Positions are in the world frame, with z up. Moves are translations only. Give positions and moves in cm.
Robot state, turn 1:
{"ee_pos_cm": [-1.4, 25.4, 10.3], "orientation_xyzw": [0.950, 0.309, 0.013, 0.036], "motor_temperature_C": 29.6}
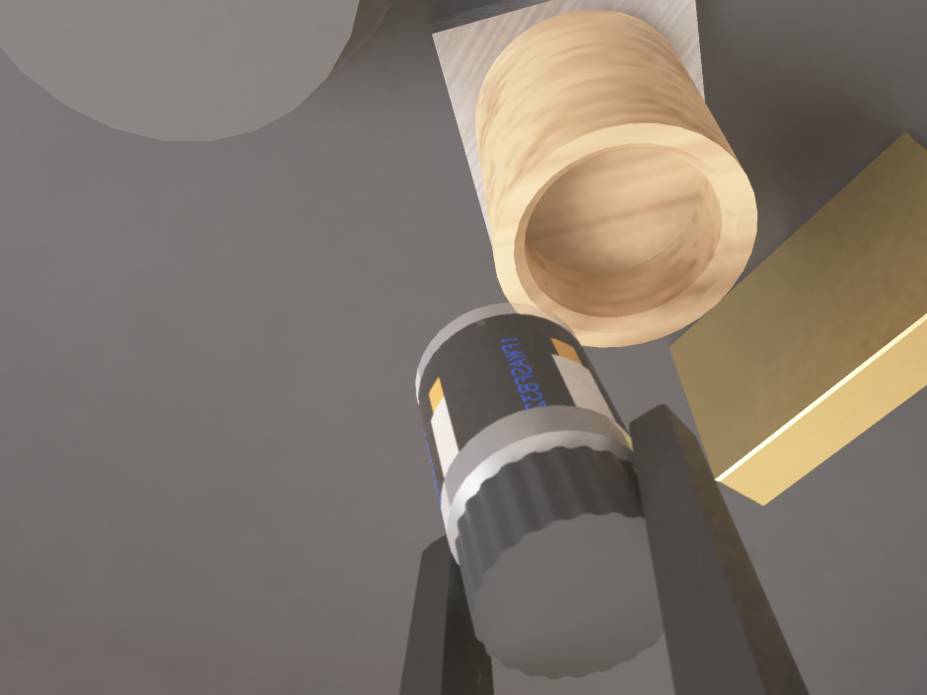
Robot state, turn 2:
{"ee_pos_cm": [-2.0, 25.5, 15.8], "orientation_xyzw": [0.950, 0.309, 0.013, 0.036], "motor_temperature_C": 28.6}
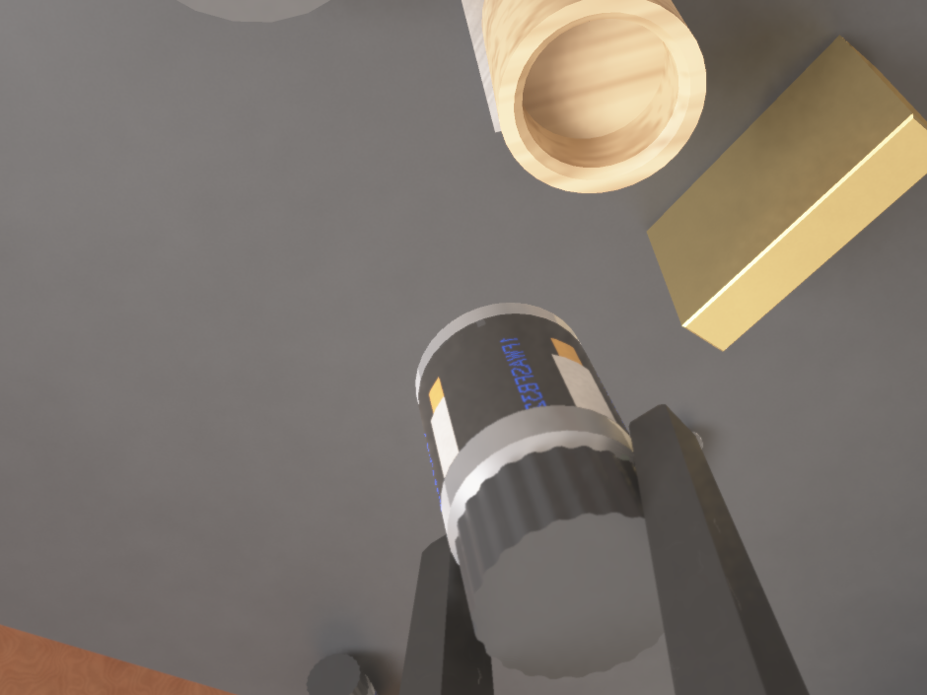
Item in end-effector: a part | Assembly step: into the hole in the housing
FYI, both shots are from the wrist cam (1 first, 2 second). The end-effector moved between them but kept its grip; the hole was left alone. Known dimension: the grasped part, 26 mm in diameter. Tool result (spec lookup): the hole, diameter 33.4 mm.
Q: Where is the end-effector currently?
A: [-2.0, 25.5, 15.8]
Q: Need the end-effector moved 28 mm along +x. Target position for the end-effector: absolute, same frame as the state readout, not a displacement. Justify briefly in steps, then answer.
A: Now at [-2.0, 25.5, 15.8]
Move by [2.8, 0.0, 0.0]
x: -2.0 + 2.8 = 0.8
y: 25.5 + 0.0 = 25.5
z: 15.8 + 0.0 = 15.8
Final answer: [0.8, 25.5, 15.8]
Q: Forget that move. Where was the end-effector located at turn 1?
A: [-1.4, 25.4, 10.3]
